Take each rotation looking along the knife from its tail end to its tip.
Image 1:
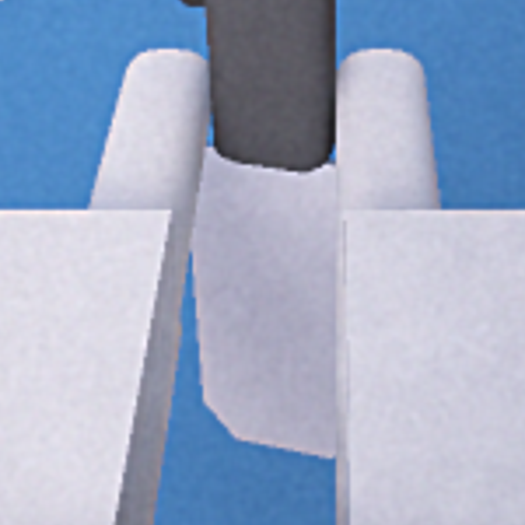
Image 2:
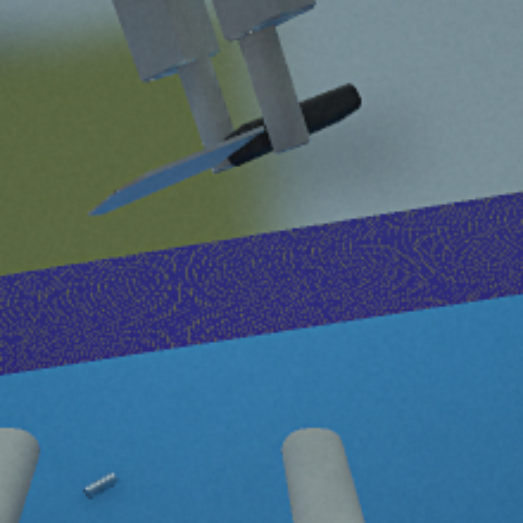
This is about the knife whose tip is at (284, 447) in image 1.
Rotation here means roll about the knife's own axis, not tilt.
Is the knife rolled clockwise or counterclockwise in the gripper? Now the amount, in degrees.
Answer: 13° clockwise

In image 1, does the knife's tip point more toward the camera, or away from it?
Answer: away
